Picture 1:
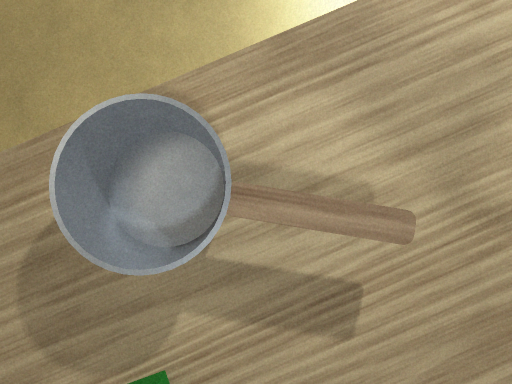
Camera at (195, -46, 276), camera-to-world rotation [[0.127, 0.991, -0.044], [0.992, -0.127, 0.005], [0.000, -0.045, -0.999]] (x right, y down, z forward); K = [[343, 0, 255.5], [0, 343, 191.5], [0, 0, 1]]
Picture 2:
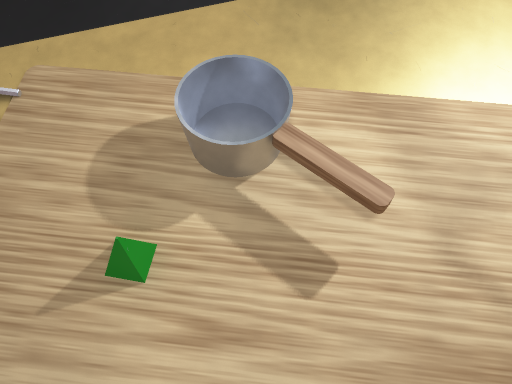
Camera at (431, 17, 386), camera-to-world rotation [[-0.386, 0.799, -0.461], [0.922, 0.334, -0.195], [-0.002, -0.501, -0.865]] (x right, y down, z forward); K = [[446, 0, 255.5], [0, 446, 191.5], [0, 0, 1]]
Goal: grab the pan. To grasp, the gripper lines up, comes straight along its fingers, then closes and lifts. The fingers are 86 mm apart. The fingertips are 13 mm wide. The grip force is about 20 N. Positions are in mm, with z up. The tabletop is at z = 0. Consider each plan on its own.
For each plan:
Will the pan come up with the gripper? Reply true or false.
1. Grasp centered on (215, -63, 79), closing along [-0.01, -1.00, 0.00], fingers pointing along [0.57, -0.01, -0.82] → false
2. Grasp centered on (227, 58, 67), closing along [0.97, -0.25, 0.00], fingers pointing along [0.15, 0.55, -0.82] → false
